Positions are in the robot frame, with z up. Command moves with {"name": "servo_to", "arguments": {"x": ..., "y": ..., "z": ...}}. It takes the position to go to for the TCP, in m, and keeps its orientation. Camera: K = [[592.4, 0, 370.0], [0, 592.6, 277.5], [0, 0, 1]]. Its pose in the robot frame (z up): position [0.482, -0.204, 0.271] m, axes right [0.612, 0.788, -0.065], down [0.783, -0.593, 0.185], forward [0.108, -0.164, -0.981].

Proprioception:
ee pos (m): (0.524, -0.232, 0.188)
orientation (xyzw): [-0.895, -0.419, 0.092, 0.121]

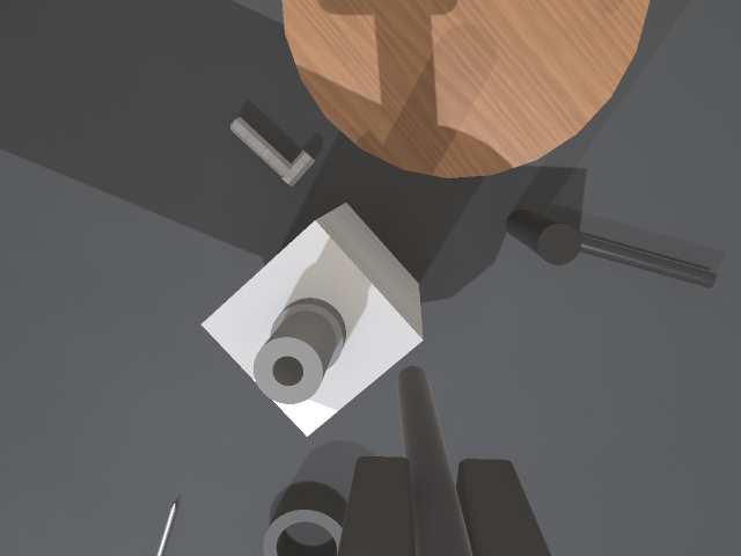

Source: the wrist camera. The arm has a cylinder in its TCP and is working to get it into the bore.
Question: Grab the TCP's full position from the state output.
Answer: (0.524, -0.232, 0.188)
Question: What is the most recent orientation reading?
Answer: [-0.895, -0.419, 0.092, 0.121]
